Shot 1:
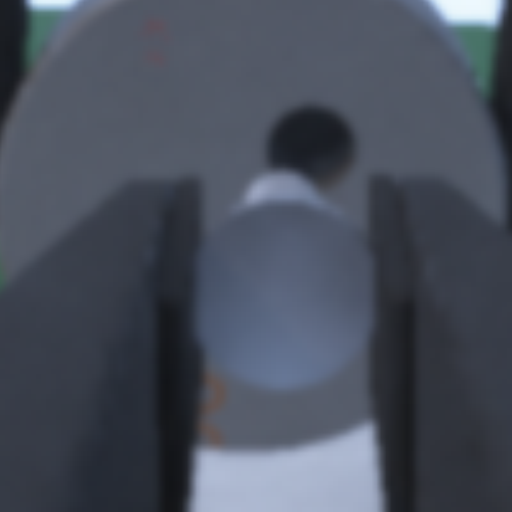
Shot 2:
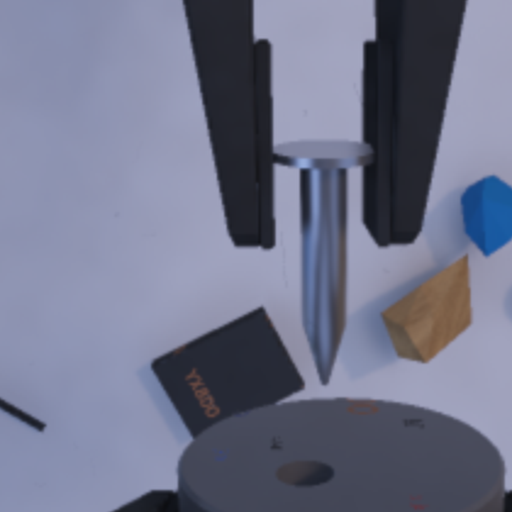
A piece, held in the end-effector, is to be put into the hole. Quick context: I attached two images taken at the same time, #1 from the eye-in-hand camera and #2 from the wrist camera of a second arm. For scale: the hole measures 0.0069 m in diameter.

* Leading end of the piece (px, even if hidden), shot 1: (281, 182)
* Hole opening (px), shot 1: (311, 149)
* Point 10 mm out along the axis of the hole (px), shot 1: (313, 191)
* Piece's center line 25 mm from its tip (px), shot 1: (283, 286)
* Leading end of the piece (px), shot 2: (324, 384)
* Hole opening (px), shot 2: (305, 473)
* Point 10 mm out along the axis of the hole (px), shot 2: (304, 392)
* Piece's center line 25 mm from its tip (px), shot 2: (323, 163)
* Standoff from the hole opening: 11 mm
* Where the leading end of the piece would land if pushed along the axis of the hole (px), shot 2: (325, 476)
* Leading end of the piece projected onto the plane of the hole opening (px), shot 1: (281, 136)
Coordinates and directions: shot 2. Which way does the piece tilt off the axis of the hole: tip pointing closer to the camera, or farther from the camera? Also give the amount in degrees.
Farther, 4°
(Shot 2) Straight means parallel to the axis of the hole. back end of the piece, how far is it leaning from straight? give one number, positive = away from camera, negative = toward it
-4°
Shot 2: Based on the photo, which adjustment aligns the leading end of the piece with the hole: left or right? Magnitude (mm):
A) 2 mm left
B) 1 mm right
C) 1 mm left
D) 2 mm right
A
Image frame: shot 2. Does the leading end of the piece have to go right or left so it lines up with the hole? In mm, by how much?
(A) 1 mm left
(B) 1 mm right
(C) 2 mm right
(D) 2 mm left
D
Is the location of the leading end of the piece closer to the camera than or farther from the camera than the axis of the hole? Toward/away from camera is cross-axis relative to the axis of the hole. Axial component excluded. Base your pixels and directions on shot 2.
Closer
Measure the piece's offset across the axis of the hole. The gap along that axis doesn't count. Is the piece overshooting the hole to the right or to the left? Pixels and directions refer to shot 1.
left
